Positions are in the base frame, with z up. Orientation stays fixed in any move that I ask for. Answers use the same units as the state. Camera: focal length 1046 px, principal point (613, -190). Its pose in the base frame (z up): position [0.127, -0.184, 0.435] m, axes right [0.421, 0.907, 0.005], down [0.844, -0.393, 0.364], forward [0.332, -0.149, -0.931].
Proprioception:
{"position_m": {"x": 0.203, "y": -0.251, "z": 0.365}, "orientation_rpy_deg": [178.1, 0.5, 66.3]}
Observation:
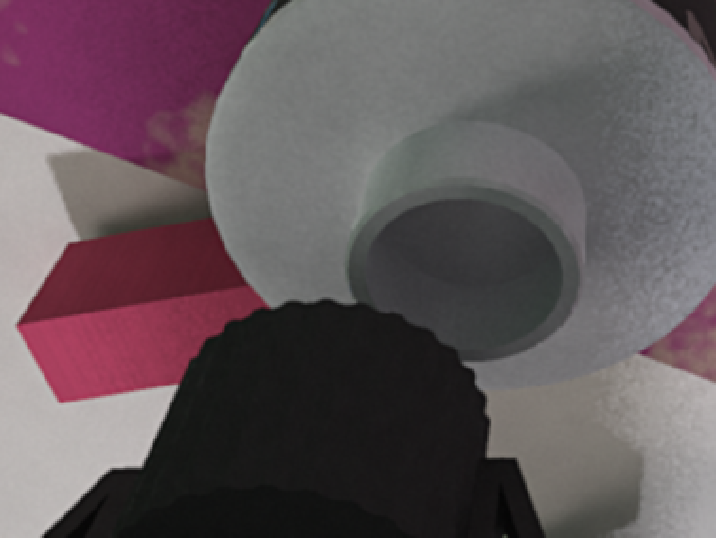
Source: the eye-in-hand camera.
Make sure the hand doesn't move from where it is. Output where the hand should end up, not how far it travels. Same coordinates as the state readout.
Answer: {"x": 0.203, "y": -0.251, "z": 0.365}
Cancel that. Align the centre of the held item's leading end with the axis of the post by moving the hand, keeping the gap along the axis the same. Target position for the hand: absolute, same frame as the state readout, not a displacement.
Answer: {"x": 0.199, "y": -0.235, "z": 0.365}
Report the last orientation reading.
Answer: [178.1, 0.5, 66.3]
